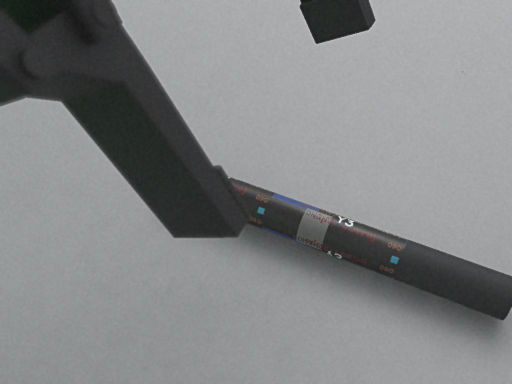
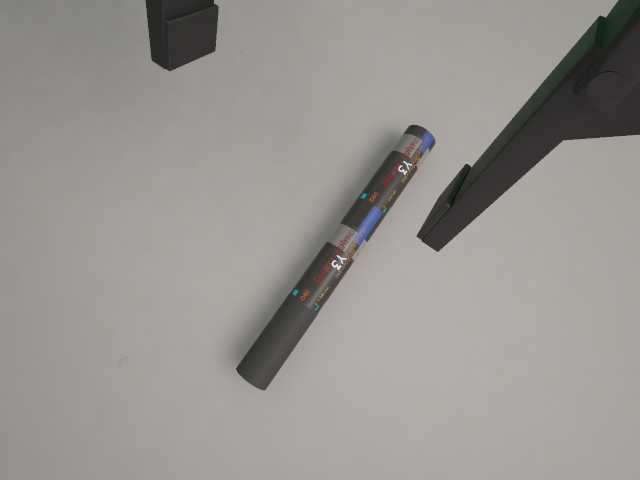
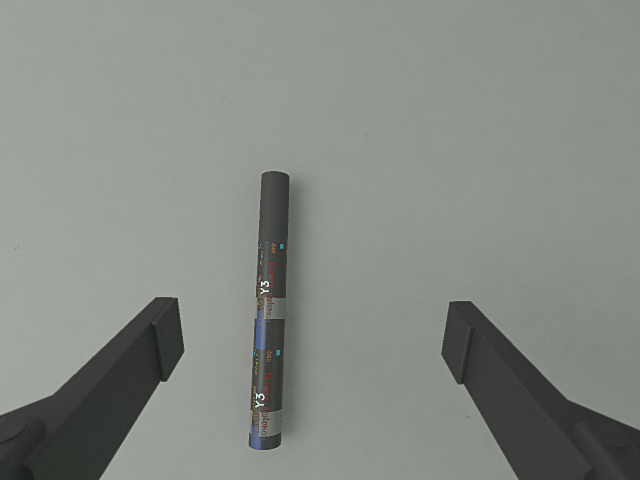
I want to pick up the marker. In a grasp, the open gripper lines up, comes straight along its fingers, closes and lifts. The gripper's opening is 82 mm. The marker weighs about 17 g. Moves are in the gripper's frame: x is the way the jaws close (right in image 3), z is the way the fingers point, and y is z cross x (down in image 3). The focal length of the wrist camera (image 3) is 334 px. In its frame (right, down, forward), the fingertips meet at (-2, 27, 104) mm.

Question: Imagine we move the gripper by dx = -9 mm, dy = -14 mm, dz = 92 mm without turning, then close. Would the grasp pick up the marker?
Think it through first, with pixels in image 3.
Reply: Open fingertips: (226, 210) and (373, 213)
Their height above the table: 10 mm
Way in: clear.
The fingers overlap it by 12 mm from their tips.
Width at the pads: 16 mm
Once gripped, the pads press on it about 10° from head-on.
Weight: about 17 g
Center of mass: (270, 299)
The pads can hold that.
Answer: Yes.
